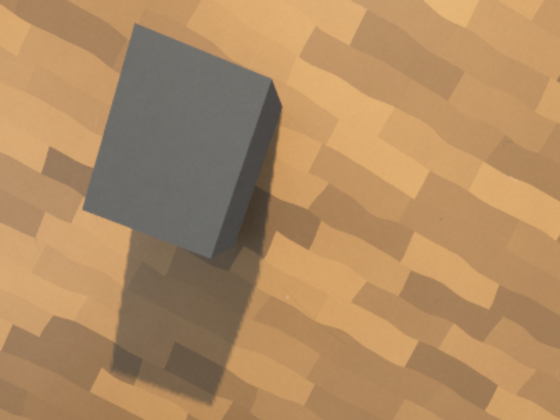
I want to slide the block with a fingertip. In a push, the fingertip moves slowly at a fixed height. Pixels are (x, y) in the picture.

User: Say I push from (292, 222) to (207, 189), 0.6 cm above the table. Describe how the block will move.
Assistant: It slides, and turns clockwise by about 20° (seen from above).
